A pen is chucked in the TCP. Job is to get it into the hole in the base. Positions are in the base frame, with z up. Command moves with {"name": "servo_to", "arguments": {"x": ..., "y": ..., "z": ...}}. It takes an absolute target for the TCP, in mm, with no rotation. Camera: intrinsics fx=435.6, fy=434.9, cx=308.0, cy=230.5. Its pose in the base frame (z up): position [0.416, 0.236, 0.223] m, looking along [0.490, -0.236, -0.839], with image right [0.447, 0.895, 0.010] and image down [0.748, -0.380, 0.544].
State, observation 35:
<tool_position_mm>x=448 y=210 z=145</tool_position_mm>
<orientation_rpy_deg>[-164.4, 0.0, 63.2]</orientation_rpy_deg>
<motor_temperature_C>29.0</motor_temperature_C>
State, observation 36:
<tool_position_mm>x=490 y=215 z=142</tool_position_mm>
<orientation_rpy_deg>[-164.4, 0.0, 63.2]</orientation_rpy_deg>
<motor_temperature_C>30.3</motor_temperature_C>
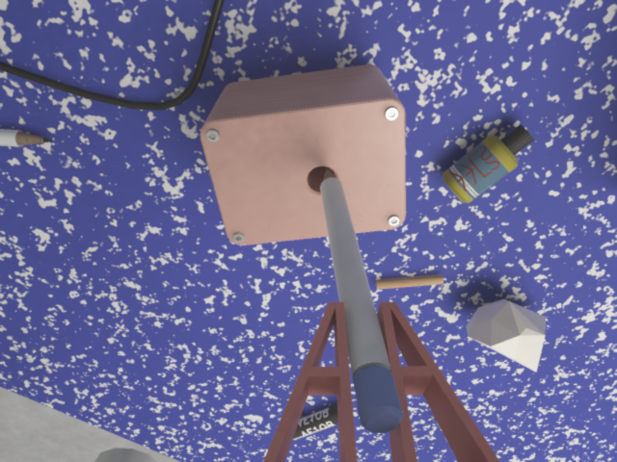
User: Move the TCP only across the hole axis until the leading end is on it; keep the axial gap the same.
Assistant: {"name": "servo_to", "arguments": {"x": 495, "y": 210, "z": 142}}

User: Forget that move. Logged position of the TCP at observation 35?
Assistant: x=448 y=210 z=145
